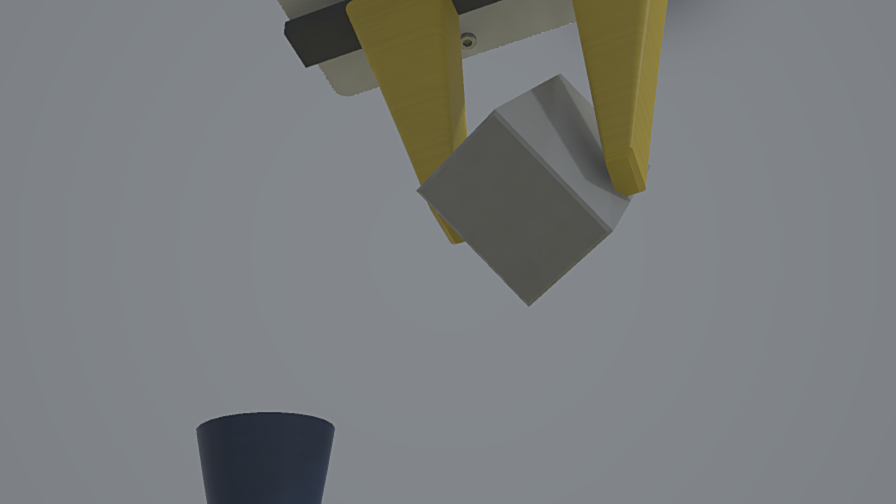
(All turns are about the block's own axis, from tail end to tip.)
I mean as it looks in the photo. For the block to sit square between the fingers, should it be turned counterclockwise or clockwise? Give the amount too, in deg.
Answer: Clockwise, 28°
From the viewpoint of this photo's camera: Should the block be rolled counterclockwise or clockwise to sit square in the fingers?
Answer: Clockwise
